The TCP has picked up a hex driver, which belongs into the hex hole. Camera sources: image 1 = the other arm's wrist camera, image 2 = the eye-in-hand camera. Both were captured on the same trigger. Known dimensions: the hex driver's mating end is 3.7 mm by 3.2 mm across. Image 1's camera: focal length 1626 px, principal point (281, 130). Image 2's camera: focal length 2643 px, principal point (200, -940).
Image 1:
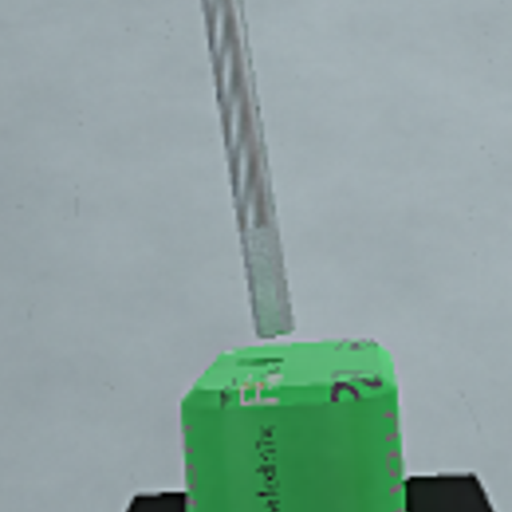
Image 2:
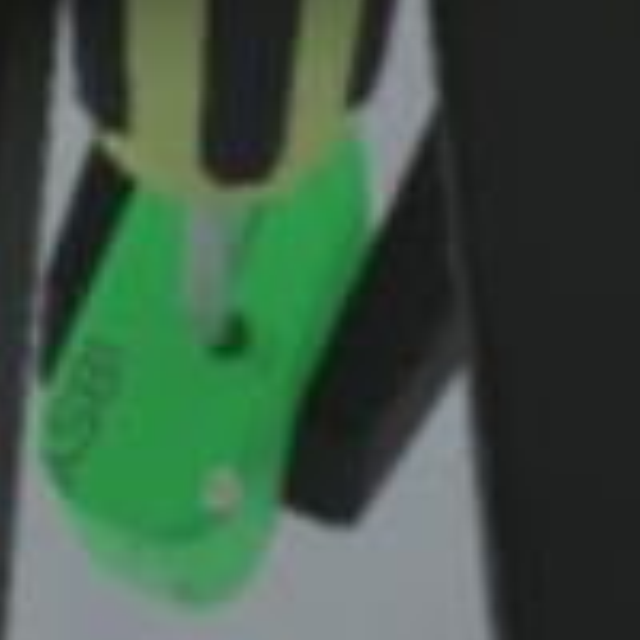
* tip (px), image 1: (275, 334)
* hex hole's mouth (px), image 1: (259, 361)
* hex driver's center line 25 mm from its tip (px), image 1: (232, 66)
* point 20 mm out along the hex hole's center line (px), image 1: (244, 143)
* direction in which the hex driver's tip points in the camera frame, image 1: [0.16, 0.99, -0.01]
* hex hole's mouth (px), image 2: (227, 334)
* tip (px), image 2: (204, 326)
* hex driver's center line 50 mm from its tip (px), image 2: (216, 129)
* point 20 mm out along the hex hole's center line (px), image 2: (209, 264)
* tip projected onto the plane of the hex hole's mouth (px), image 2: (206, 334)
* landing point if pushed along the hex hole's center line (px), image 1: (277, 359)
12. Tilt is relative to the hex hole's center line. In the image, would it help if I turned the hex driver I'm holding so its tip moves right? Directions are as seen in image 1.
No
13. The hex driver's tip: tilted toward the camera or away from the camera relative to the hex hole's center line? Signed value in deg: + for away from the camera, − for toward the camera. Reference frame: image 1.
1.4
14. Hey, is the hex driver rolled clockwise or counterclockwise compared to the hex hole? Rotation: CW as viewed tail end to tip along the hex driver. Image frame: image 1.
counterclockwise
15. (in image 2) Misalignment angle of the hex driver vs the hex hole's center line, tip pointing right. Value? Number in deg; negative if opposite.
-5.3
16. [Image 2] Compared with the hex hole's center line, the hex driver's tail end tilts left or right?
right
